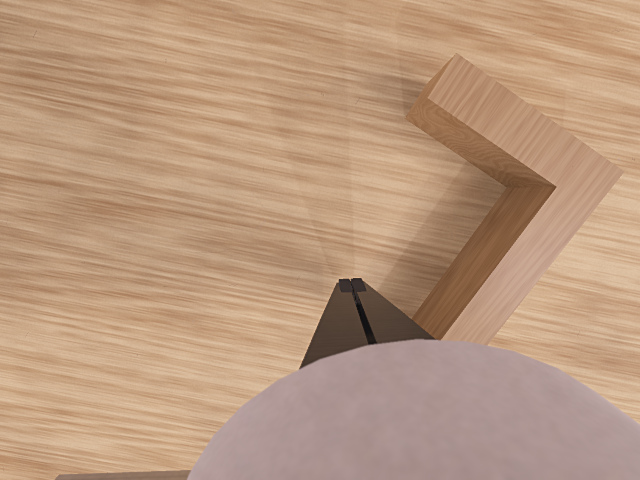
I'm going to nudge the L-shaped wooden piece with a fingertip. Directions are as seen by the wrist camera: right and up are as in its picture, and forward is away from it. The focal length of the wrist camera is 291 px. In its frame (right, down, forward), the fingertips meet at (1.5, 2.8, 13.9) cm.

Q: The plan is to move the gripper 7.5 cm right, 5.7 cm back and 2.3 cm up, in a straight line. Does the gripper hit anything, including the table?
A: No.

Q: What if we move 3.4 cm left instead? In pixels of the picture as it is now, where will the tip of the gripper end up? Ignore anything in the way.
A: (280, 298)

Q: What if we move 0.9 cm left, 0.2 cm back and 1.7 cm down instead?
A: (333, 334)

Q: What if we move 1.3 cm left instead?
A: (323, 298)

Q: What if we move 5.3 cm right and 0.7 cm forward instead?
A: (454, 295)

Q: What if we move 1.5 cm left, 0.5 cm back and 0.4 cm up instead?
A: (319, 291)
